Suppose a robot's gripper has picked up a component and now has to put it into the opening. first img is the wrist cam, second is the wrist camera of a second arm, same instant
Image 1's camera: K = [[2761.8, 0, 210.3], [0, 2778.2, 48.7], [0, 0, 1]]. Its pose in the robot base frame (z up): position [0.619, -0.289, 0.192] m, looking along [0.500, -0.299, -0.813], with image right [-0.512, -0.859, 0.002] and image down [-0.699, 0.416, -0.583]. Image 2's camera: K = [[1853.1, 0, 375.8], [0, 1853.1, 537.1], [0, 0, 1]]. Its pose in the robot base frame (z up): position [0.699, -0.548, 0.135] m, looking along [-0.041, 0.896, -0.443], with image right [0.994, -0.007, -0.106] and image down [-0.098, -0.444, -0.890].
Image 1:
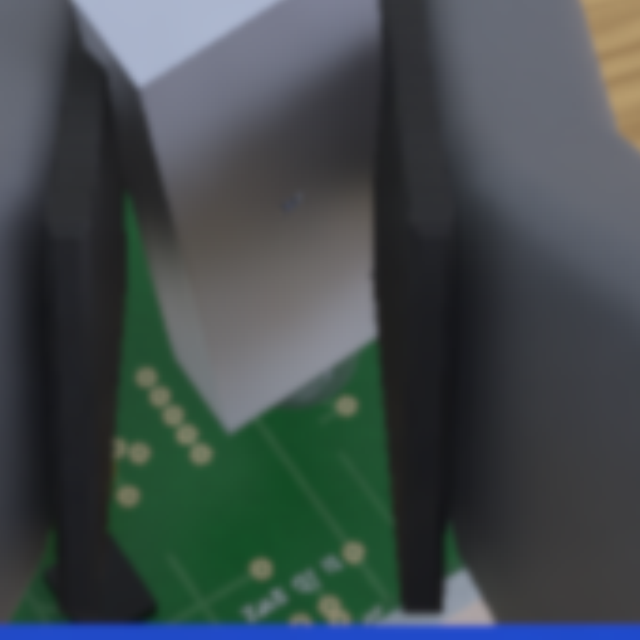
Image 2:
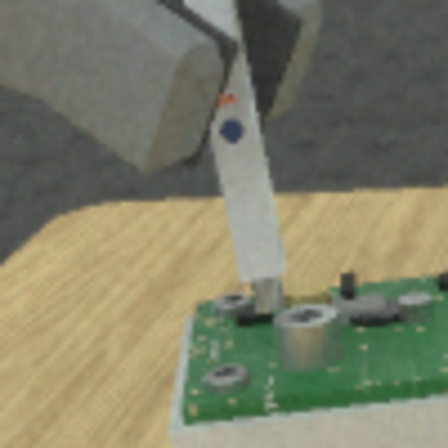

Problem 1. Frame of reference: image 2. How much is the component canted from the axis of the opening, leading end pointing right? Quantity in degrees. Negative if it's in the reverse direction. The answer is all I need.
3
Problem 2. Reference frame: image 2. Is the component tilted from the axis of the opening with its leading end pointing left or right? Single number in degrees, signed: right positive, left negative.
3
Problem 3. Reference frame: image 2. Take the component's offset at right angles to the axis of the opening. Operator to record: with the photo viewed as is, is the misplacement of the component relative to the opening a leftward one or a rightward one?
Leftward
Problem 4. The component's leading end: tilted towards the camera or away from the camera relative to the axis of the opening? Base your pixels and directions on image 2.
Towards
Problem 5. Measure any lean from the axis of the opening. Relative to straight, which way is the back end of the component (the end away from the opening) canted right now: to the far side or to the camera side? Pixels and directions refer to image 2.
Far side
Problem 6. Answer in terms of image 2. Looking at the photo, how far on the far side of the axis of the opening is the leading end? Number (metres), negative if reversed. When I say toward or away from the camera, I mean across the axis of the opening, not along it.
0.0028
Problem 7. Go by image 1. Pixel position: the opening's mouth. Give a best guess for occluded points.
(292,295)
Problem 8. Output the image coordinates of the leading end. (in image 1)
(296,369)
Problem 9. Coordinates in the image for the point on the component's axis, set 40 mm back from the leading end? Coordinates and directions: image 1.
(231,22)
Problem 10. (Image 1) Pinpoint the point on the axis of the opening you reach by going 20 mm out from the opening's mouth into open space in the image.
(302,87)
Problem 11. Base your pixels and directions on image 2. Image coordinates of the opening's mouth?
(305,316)
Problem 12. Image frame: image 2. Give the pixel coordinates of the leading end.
(271,309)
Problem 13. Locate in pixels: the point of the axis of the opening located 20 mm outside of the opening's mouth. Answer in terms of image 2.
(284,155)
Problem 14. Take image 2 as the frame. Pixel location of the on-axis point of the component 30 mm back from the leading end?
(222,62)
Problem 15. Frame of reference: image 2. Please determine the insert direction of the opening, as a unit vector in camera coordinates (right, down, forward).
[0.11, 0.89, 0.44]
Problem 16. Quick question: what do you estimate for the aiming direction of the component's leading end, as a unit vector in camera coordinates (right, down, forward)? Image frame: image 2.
[0.18, 0.94, 0.30]
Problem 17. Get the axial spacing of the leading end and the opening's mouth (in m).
0.0005 m
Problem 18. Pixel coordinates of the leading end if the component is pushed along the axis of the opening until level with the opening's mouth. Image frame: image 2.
(271,312)
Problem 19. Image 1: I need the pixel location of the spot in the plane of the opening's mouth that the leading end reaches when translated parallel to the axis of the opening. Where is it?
(295,374)
